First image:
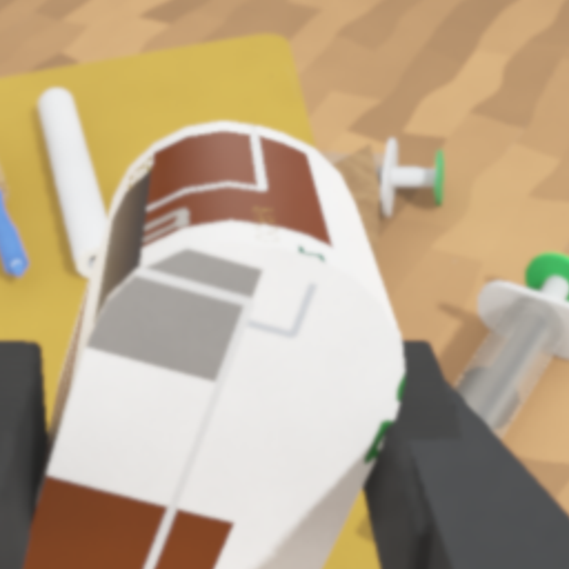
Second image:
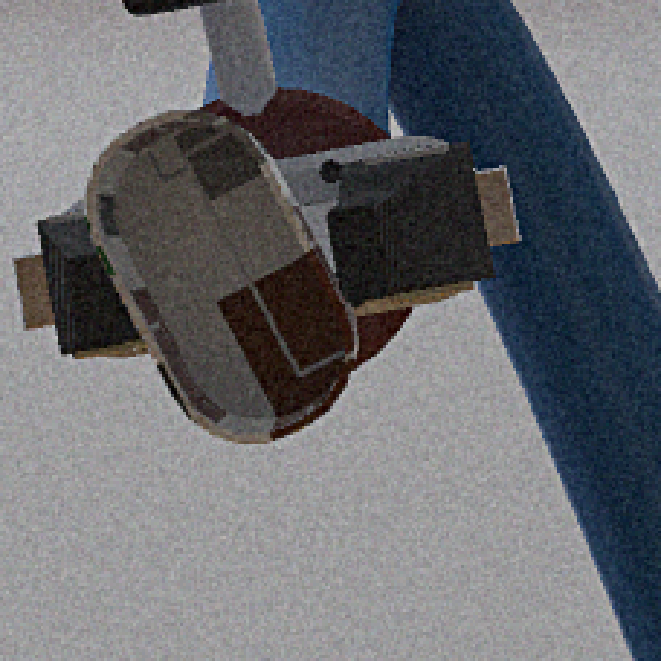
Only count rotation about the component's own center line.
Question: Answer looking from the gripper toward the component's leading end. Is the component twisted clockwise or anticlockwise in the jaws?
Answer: Clockwise

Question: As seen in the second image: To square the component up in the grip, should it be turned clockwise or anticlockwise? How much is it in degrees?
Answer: 17 degrees clockwise

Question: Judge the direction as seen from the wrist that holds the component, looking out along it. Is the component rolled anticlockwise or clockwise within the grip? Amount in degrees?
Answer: 17 degrees clockwise

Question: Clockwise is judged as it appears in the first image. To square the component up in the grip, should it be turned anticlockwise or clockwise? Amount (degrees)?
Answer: 17 degrees anticlockwise

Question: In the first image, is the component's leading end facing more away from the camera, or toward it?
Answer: Away
